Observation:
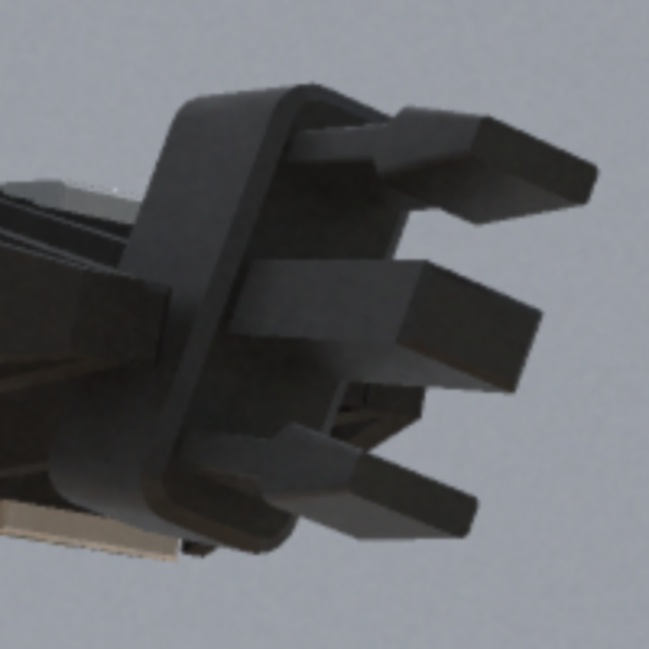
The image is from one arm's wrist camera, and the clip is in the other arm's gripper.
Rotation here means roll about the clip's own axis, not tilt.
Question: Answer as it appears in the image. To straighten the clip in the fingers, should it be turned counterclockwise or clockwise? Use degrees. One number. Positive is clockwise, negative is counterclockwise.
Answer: -11
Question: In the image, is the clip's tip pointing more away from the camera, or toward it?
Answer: toward
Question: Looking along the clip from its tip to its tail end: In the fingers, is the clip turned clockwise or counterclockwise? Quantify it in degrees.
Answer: clockwise, 11°
